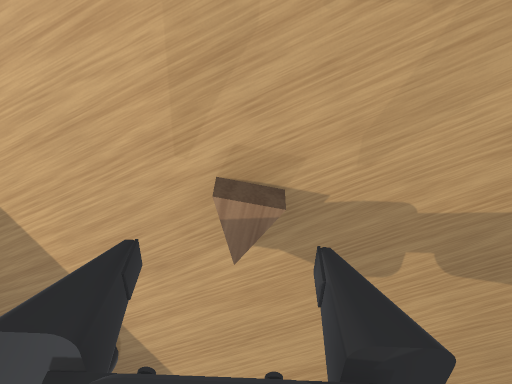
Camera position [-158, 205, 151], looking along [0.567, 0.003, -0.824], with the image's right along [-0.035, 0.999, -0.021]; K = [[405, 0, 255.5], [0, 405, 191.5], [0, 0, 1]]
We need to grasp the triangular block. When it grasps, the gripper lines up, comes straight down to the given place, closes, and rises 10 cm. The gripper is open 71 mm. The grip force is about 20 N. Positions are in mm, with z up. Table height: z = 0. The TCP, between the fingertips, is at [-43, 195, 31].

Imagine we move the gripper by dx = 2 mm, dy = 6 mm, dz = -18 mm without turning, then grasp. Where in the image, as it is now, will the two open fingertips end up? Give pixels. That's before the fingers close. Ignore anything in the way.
[165, 227] and [324, 234]

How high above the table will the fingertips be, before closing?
13 mm

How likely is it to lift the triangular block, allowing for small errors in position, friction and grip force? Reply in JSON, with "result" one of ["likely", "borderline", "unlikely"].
{"result": "borderline"}
